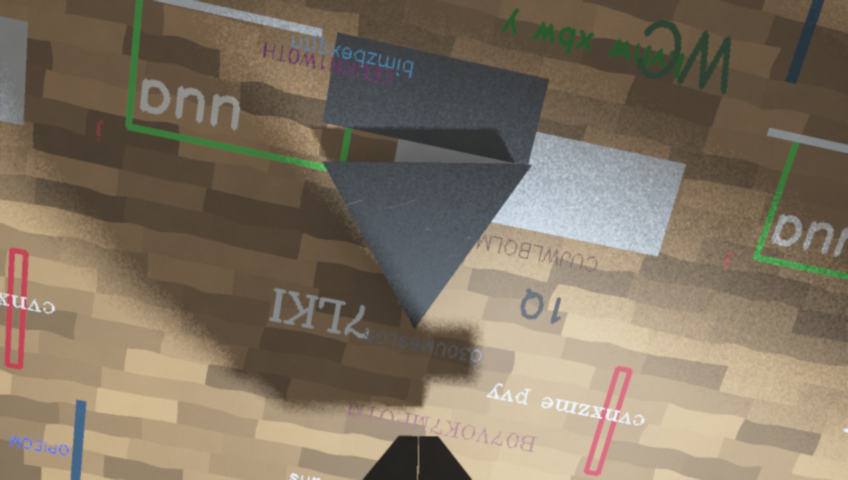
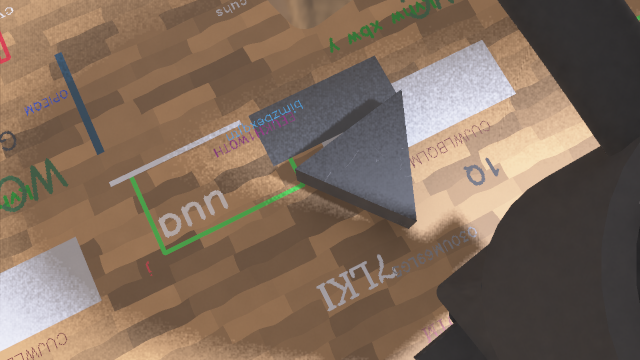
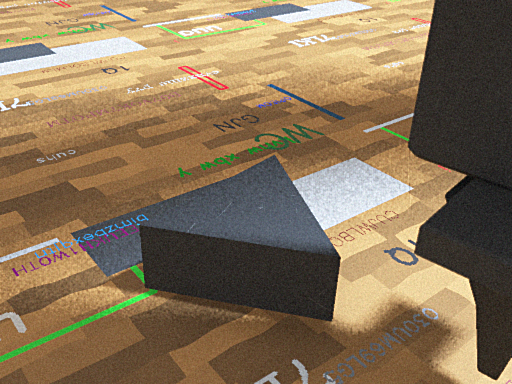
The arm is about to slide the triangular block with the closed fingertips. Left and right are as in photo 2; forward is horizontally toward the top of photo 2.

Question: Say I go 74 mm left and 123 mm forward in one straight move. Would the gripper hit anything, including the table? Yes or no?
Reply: Yes
